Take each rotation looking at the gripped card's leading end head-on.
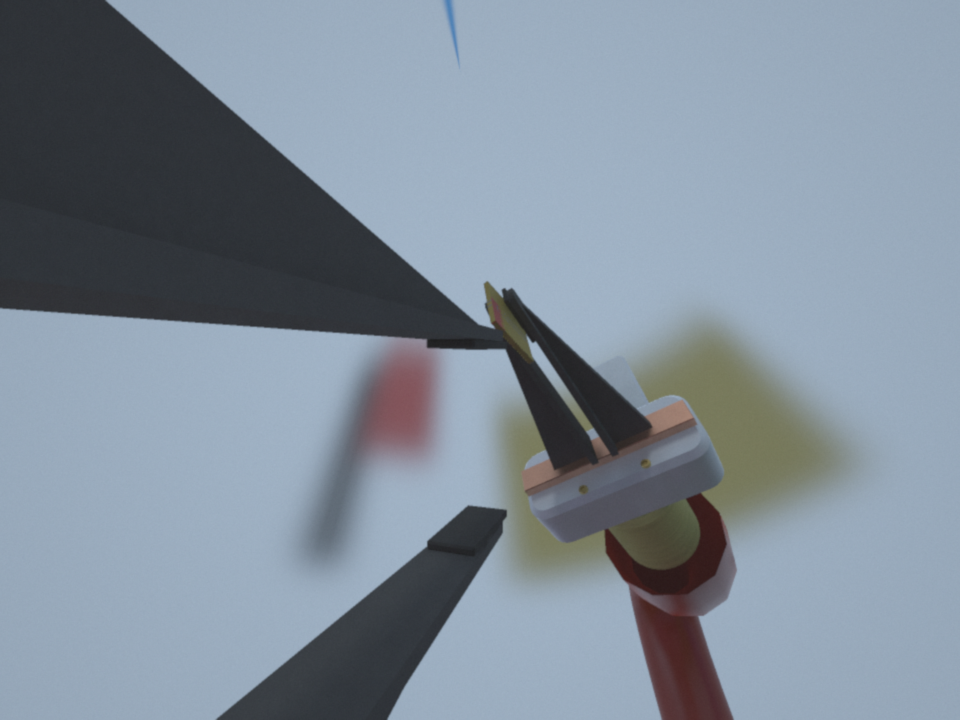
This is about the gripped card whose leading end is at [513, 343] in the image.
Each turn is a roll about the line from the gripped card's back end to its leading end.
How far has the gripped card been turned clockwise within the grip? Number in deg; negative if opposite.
-6.8
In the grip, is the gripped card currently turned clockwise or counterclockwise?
Counterclockwise
